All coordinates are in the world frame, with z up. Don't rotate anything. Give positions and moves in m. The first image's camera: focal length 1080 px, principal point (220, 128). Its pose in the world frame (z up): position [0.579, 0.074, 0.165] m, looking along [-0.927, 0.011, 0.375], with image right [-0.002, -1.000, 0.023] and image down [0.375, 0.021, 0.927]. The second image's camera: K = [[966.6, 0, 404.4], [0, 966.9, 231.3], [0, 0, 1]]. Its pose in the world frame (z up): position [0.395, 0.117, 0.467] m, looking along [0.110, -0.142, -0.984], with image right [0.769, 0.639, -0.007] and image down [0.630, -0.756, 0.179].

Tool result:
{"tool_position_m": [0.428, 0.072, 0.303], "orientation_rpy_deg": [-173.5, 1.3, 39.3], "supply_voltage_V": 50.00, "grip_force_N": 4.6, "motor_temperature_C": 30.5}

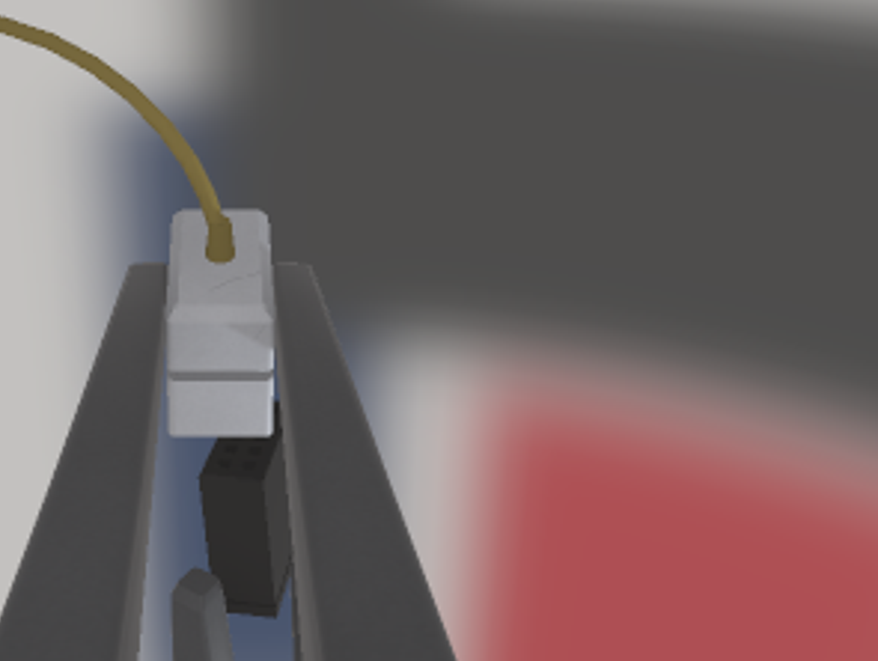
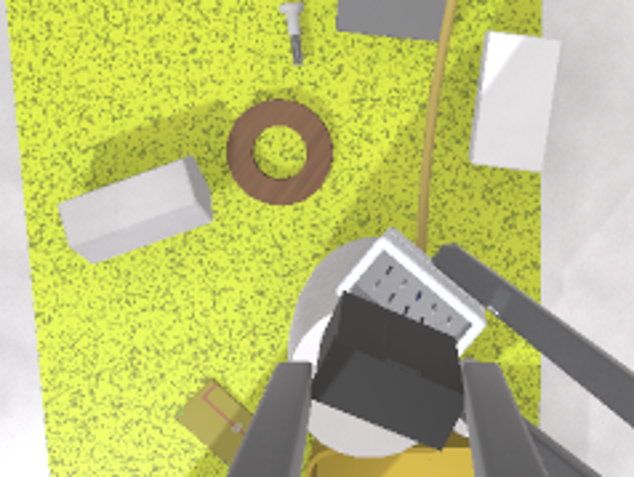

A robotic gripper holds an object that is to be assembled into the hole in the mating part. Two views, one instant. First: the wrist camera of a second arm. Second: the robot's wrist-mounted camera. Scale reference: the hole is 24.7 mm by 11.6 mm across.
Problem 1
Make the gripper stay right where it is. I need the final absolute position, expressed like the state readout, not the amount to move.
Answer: [0.428, 0.072, 0.303]
